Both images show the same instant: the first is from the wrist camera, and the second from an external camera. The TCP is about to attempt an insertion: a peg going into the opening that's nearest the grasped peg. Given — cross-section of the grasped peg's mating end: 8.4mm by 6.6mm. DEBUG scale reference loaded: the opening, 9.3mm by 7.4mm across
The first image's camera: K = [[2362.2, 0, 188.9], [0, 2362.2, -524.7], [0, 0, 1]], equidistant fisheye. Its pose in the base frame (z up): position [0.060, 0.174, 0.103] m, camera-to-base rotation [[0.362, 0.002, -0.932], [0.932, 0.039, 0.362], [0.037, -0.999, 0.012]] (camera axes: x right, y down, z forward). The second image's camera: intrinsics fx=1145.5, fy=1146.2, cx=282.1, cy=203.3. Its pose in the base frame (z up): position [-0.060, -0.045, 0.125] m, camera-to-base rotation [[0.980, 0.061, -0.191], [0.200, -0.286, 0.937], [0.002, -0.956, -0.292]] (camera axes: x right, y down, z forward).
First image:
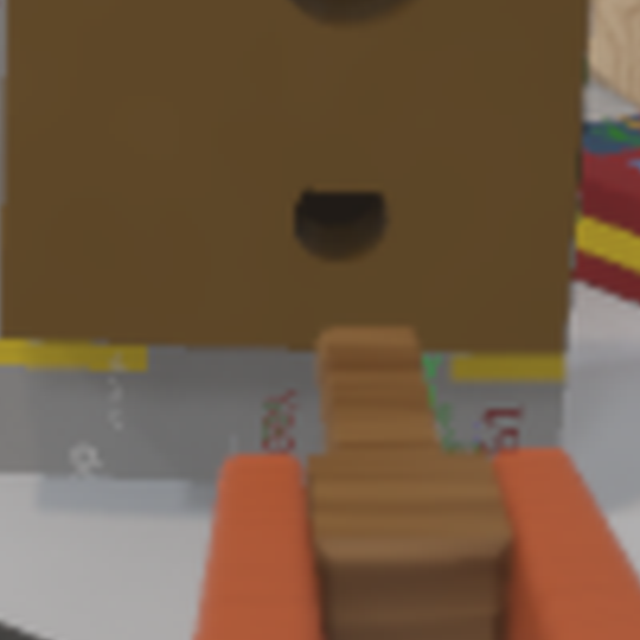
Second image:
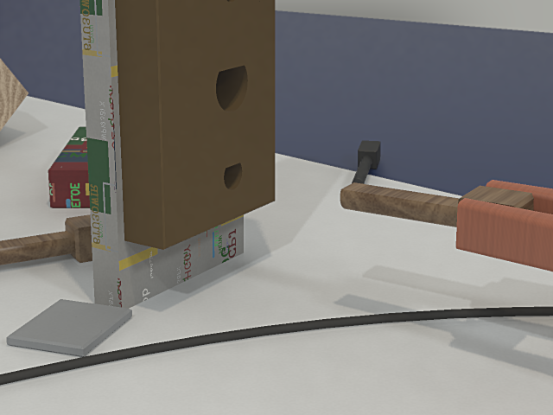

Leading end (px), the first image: [367, 355]
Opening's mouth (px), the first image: [340, 218]
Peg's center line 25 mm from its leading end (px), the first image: [385, 468]
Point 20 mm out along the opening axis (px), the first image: [353, 285]
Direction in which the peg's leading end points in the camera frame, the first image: [0.02, 0.04, 1.00]
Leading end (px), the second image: [347, 194]
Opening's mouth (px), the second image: [233, 174]
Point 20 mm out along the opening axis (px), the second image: [290, 185]
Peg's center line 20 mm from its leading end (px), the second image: [412, 204]
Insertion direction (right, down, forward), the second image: [-0.84, -0.16, 0.52]
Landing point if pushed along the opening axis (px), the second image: [233, 173]
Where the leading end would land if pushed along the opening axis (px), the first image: [341, 214]
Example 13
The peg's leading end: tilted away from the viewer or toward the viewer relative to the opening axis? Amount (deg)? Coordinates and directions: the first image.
2 degrees away
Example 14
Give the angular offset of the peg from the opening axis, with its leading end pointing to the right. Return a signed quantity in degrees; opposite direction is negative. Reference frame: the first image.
1
